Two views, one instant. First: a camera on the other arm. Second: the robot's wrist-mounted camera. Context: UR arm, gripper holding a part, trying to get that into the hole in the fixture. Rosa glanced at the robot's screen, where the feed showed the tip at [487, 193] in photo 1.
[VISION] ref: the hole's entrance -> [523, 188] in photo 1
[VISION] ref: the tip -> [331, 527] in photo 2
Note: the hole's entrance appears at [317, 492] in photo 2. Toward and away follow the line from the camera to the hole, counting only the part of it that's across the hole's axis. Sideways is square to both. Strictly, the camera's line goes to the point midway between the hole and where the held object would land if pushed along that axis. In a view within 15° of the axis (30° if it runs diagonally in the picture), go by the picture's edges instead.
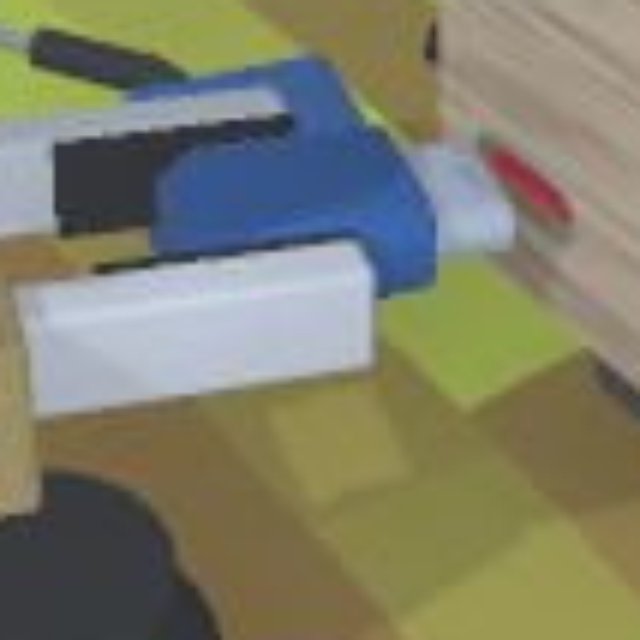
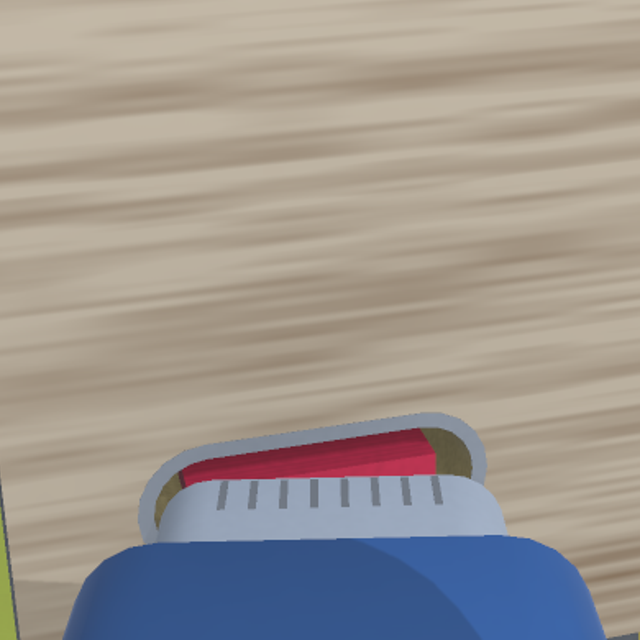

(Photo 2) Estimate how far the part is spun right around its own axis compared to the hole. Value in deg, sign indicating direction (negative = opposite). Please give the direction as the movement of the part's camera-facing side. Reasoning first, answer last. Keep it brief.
Across its tip, its midline runs from [162, 531] to [501, 523]
Matched to the hole, that would run from [162, 531] to [501, 523]
So it's rolled about 0°
Answer: 0
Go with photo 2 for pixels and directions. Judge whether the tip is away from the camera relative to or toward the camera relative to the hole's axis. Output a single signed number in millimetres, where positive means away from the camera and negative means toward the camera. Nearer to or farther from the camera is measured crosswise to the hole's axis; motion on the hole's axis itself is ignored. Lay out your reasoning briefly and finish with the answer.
Photo 2: tip at [331, 527], hole at [317, 492]
Photo 1: tip at [487, 193], hole at [523, 188]
Let g be the gap along the axis, d the offset away from photo 2's camera, and s the offset to the right in photo 2
s ≈ -0.1 mm
In photo 2 it looks 2.4 mm out along the axis: 0.58 g + 0.81 d = 2.4
In photo 1 it looks 4.9 mm out along the axis: 0.88 g + 0.16 d - 0.45 s = 4.9
Solving: g = 5.7 mm, d = -1.1 mm
Answer: -1.1
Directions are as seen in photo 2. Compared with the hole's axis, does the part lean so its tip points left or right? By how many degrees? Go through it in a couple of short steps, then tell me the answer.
Tip at [331, 527]
10 mm back along its center line: [332, 619]
If it were straight, that would be at [373, 625]
The difference has a component of 35.8 px left
At about 17.28 px/mm, that's 35.8 / 17.28 = 2.1 mm
Its tail end leans asin(2.1 / 10) = 12° that way, so its tip points right
Answer: right, 12 degrees
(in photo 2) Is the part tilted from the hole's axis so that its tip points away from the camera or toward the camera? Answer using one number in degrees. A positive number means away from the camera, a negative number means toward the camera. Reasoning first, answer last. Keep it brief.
Tip at [331, 527]
10 mm back along its center line: [332, 619]
If it were straight, that would be at [373, 625]
The difference has a component of 19.9 px toward the camera
At about 13.71 px/mm, that's 19.9 / 13.71 = 1.5 mm
Its tail end leans asin(1.5 / 10) = 9° that way, so its tip points away from the camera
Answer: 9
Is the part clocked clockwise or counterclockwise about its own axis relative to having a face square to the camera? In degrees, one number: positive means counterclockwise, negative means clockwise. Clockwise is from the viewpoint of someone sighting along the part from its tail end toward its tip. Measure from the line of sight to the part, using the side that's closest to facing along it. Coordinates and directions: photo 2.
1
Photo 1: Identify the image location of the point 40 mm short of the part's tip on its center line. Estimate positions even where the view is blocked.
[201, 232]
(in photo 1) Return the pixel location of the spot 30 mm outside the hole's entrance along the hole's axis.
[335, 258]
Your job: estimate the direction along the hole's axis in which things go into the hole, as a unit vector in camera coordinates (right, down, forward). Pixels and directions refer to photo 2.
[-0.23, -0.31, 0.93]
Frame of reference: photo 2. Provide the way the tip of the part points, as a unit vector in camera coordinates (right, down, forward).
[0.02, -0.25, 0.97]
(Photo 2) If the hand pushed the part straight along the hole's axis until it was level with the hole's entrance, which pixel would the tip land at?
[310, 480]
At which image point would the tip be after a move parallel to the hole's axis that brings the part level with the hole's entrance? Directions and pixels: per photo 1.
[521, 181]
